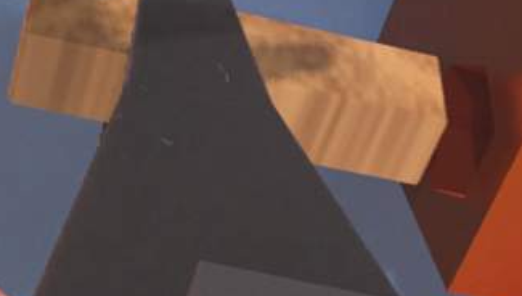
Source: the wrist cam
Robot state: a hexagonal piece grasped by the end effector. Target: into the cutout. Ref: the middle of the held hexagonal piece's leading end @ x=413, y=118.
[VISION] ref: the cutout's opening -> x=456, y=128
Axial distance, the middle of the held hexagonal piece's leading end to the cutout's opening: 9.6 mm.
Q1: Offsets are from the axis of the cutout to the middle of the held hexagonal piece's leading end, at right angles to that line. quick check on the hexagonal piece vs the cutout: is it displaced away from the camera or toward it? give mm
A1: away from the camera, 2.9 mm
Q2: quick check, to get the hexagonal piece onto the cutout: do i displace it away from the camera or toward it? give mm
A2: toward the camera, 2.9 mm
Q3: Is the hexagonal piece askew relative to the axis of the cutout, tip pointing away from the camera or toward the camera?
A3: away
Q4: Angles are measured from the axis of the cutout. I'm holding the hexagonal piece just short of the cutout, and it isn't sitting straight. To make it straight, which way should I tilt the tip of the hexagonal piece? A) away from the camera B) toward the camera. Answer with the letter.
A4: B
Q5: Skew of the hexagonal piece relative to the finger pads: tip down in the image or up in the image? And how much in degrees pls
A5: down, 1°
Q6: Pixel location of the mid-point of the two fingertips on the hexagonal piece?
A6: x=159, y=53
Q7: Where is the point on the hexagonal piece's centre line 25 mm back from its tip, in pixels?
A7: x=316, y=97
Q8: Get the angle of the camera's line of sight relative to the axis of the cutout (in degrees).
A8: 63°
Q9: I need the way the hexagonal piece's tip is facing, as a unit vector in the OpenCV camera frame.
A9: [0.96, 0.22, 0.15]
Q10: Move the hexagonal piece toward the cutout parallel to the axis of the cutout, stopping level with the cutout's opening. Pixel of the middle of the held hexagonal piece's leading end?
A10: x=450, y=127
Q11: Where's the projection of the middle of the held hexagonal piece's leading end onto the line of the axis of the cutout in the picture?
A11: x=418, y=119
